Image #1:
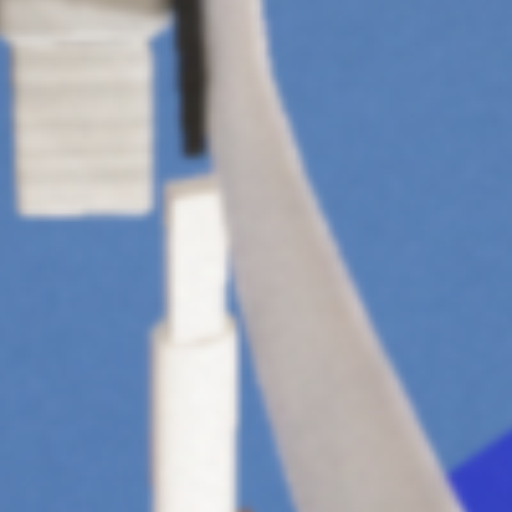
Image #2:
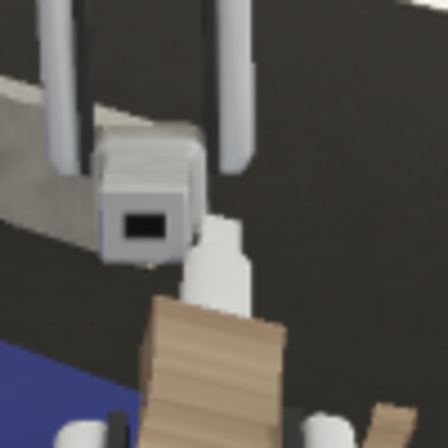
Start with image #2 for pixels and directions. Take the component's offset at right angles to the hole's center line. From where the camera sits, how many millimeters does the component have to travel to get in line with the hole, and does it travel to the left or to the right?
7 mm, to the left
